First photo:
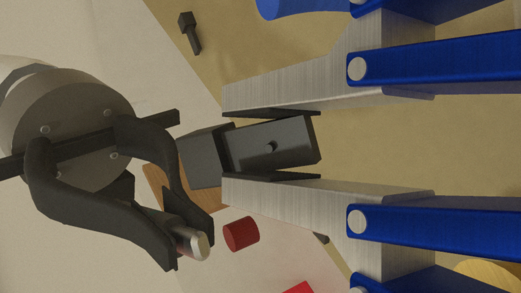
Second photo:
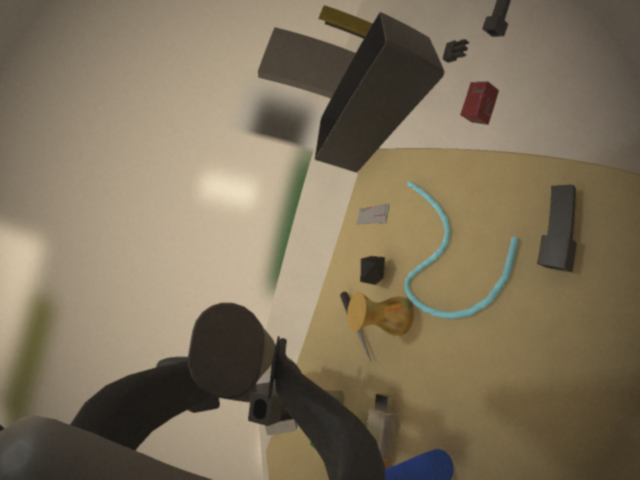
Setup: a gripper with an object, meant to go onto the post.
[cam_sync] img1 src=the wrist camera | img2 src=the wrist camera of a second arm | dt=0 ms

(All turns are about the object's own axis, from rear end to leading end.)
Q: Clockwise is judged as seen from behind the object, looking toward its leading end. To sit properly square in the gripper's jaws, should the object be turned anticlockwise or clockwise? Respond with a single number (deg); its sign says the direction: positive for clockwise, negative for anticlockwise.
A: 16
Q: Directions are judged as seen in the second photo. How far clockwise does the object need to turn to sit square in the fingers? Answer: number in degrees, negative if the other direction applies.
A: -16
